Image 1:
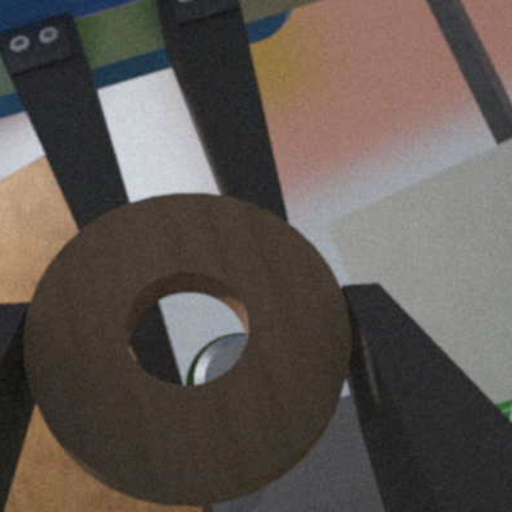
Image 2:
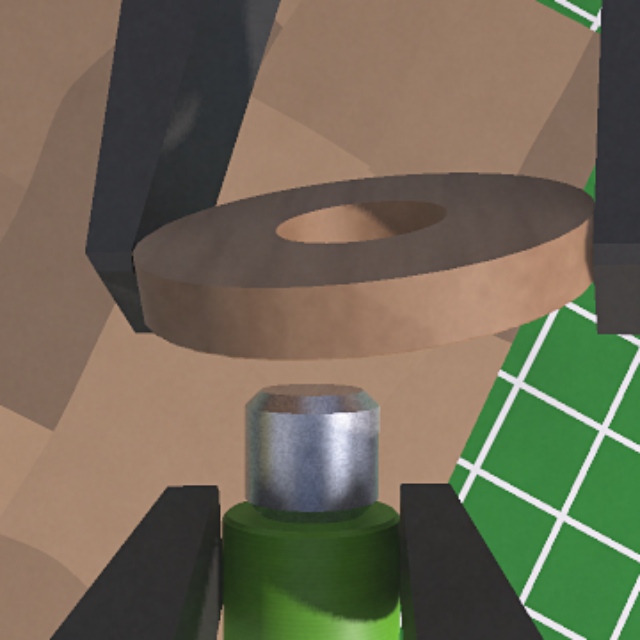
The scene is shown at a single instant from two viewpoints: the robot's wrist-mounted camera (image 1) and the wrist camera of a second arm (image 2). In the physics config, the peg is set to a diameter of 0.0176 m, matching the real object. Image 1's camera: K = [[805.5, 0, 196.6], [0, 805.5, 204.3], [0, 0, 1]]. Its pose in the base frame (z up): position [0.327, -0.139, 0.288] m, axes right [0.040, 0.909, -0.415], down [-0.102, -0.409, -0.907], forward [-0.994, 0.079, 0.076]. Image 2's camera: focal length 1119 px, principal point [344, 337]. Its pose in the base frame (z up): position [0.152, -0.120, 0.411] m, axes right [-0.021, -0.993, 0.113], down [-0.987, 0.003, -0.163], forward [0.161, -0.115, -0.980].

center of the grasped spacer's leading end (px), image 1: [188, 345]
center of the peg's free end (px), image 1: [239, 379]
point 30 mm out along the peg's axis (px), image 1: [238, 359]
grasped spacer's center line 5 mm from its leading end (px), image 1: [187, 333]
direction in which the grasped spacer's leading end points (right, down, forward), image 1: [0.02, 0.56, 0.83]
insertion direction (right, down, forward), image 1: [0.06, 0.31, 0.95]
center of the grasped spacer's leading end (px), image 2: [368, 282]
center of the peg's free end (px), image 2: [312, 389]
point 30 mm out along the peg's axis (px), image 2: [313, 158]
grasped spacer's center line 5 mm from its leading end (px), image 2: [364, 243]
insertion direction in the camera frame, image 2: [-0.01, 1.00, 0.07]
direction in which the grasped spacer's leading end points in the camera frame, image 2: [0.11, 0.94, 0.32]
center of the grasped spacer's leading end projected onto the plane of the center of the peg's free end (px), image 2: [367, 396]
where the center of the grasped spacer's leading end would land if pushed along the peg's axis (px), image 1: [193, 355]

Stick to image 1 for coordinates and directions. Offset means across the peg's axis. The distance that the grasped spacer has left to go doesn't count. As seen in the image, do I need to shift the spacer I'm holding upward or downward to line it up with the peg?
downward

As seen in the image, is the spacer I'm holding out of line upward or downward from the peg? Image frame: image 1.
upward

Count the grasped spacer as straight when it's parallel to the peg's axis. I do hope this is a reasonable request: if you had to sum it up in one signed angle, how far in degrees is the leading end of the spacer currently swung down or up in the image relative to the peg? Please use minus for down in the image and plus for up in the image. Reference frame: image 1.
-16°

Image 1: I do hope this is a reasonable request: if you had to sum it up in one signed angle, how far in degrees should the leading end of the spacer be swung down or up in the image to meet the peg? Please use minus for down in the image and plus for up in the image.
+16°

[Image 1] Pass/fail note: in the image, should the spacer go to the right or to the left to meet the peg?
To the right

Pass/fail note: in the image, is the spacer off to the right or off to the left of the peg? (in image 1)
Off to the left
